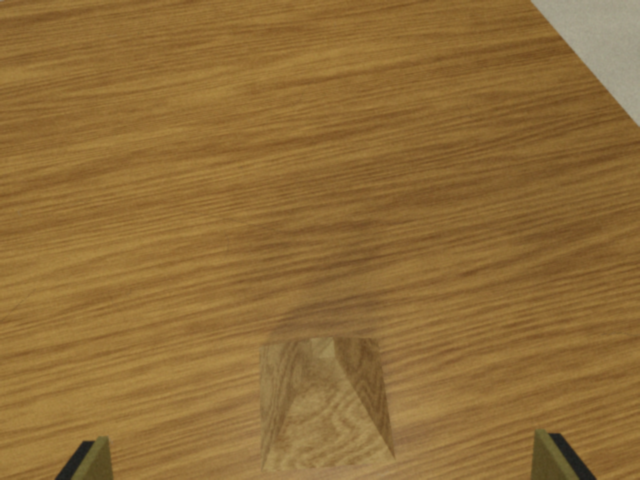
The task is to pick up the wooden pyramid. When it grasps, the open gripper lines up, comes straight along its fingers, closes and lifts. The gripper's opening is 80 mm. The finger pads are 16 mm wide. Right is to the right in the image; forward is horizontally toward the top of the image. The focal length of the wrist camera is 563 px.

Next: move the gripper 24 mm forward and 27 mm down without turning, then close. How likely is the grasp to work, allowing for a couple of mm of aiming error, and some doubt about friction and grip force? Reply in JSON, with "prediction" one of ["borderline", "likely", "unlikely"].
{"prediction": "borderline"}

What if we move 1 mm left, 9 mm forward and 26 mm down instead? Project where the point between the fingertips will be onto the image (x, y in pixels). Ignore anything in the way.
(318, 457)

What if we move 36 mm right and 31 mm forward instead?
(484, 321)
